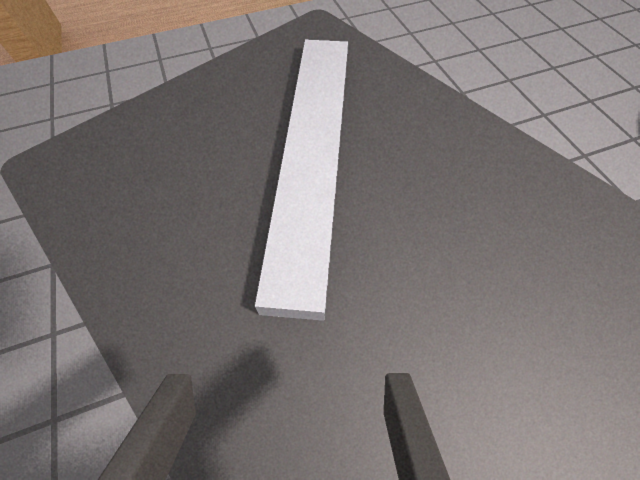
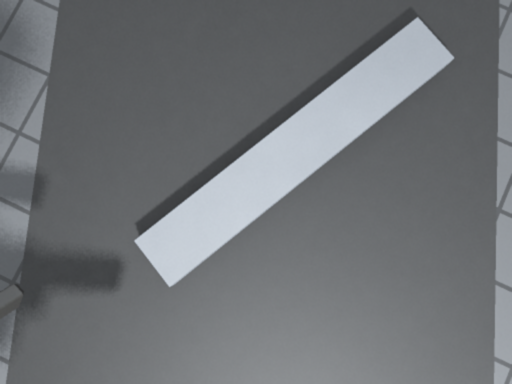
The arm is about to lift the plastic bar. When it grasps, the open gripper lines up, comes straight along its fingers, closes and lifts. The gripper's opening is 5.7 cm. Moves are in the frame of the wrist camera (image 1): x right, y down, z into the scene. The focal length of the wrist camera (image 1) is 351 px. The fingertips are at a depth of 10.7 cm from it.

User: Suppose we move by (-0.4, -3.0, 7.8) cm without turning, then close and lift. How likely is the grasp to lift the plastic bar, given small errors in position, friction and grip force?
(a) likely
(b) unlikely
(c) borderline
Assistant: c

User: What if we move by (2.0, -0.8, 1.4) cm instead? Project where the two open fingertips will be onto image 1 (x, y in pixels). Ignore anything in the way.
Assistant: (267, 351) and (433, 350)

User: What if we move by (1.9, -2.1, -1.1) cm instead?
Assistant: (249, 332) and (458, 331)

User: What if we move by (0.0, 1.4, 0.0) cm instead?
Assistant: (194, 437) and (382, 436)
